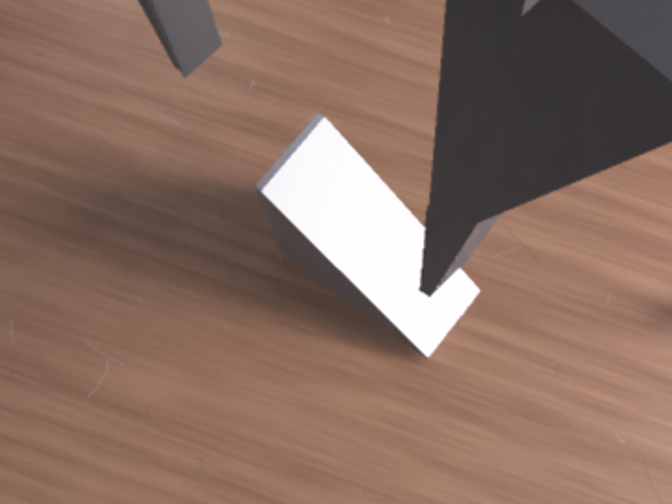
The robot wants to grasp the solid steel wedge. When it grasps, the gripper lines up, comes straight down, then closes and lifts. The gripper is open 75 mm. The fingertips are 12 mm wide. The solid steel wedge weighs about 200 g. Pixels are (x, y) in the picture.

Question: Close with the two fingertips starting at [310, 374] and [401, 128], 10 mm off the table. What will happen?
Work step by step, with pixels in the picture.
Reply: Way in: clear.
The fingers overlap it by 21 mm from their tips.
Width at the pads: 28 mm
Once gripped, the pads press on it about 5° from head-on.
Weight: about 200 g
Center of mass: [355, 238], 1 mm horizontally from the middle of where it's gripped
The pads can hold that.
Answer: It's held firmly, and lifts cleanly.
